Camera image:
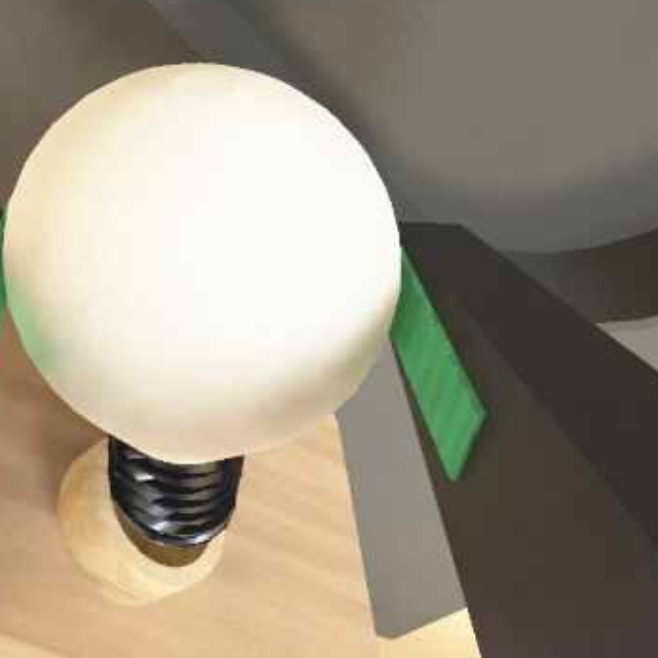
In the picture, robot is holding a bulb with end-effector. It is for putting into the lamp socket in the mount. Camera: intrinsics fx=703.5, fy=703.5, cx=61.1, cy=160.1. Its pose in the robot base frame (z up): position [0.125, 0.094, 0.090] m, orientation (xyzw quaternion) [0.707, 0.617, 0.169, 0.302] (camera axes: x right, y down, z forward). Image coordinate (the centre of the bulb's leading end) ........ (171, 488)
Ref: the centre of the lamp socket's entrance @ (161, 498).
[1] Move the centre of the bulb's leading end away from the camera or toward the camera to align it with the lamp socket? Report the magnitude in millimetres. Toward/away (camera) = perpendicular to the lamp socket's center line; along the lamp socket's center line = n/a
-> 6.3 mm away

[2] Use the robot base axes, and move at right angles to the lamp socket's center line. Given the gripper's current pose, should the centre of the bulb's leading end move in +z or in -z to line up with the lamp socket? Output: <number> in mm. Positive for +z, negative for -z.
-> -3.8

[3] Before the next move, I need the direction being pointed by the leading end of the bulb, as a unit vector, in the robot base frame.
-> [0.98, -0.13, 0.14]
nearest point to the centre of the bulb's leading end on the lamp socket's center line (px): (202, 474)
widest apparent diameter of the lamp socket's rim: 138 px
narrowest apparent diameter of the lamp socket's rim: 94 px

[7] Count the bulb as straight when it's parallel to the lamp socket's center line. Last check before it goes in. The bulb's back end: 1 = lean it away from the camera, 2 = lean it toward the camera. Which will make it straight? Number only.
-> 1

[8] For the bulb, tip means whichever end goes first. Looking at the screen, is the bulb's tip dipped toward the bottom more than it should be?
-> Yes

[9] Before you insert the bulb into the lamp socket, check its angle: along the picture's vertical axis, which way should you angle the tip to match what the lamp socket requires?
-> Up
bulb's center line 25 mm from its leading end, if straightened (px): (303, 410)
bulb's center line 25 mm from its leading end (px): (183, 353)
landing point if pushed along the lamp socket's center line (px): (130, 512)
